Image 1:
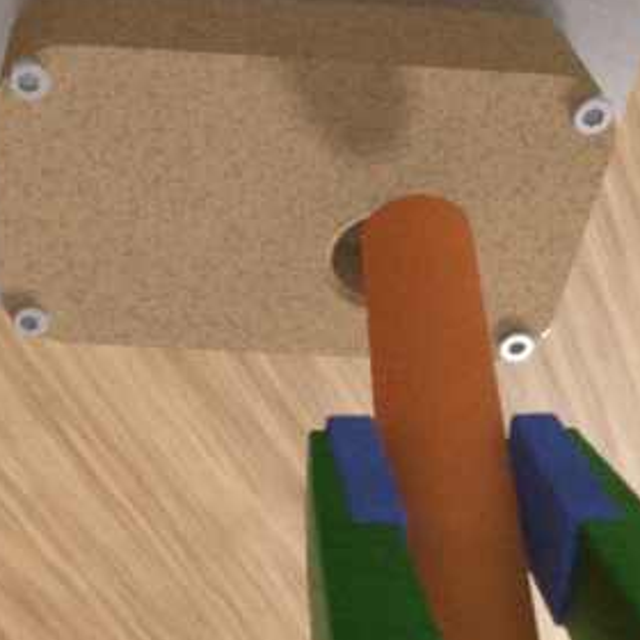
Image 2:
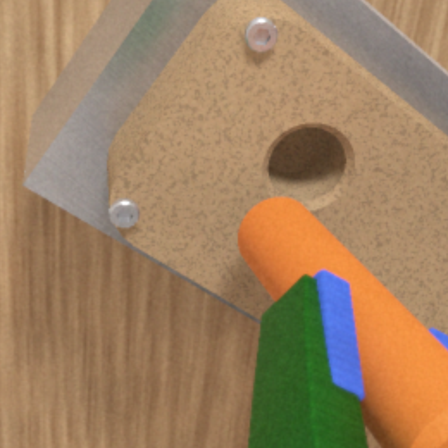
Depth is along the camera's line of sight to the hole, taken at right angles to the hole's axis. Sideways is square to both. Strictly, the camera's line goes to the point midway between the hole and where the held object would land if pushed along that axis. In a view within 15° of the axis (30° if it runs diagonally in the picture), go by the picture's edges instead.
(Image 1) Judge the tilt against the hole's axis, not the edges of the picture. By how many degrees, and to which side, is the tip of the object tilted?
7° to the right

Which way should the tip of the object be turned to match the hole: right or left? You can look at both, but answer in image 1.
Left

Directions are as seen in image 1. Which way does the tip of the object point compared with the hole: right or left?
Right

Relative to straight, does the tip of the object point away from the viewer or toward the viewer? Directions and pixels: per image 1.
toward

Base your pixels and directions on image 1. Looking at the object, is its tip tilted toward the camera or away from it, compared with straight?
toward

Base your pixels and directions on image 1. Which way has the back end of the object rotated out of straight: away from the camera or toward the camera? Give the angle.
Away from the camera, 7°

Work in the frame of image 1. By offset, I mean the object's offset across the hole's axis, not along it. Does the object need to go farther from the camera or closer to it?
Farther from the camera, by 11.4 mm.

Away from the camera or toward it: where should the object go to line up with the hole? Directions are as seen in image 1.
Away from it

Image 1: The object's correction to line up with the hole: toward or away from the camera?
Away

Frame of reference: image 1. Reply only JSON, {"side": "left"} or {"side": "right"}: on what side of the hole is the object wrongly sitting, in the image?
{"side": "right"}

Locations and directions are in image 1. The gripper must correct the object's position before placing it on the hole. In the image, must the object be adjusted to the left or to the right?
To the left
